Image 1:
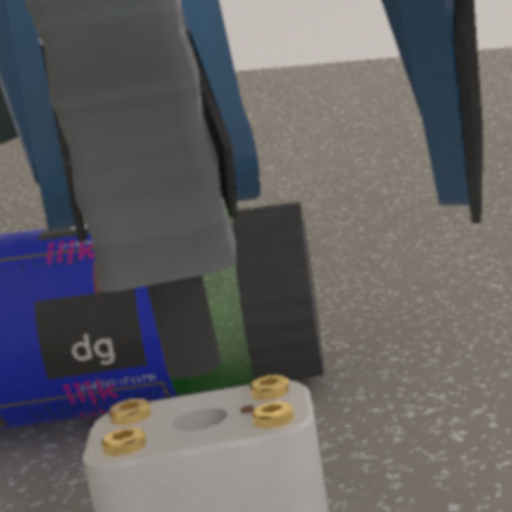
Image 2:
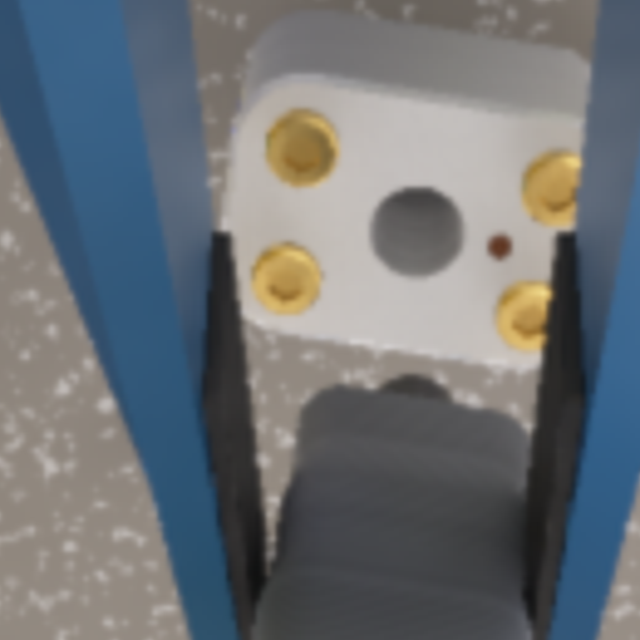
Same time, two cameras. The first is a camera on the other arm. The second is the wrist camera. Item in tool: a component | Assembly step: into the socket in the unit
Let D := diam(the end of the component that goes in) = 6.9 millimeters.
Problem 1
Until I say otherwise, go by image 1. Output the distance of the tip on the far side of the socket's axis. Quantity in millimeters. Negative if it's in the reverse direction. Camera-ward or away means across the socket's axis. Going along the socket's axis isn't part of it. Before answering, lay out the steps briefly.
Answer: Image 1: tip at (194, 367), socket at (199, 419)
Image 2: tip at (413, 413), socket at (417, 233)
Let g be the gap along the axis, d the offset away from image 1's camera, and s the offset to the right in image 1
s ≈ 0.5 mm
In image 1 it looks 6.7 mm out along the axis: 0.93 g + 0.37 d = 6.7
In image 2 it looks 13.3 mm out along the axis: 0.39 g - 0.92 d + 0.07 s = 13.3
Solving: g = 11.1 mm, d = -9.7 mm
Final answer: -9.7
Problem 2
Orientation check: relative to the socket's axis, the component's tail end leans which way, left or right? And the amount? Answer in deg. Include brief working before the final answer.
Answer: Tip at (194, 367)
30 mm back along its center line: (141, 140)
If it were straight, that would be at (154, 138)
The difference has a component of 12.5 px left
At about 8.6 px/mm, that's 12.5 / 8.6 = 1.5 mm
Its tail end leans asin(1.5 / 30) = 3° that way, so its tip points right
Final answer: 3 degrees left
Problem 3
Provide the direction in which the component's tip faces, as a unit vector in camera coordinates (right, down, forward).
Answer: [0.13, 0.95, 0.29]
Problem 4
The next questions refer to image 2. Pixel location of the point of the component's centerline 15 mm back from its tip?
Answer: (401, 516)
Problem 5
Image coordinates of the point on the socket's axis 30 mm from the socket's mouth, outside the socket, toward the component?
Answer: (415, 420)
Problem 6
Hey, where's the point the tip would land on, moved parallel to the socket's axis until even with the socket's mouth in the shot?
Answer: (413, 347)
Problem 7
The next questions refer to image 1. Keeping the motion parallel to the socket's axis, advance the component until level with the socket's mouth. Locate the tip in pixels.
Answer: (208, 445)
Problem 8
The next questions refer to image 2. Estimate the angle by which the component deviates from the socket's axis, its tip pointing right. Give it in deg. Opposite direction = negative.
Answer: 3
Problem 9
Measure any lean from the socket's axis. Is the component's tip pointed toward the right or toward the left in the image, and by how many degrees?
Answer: Toward the right, 3°
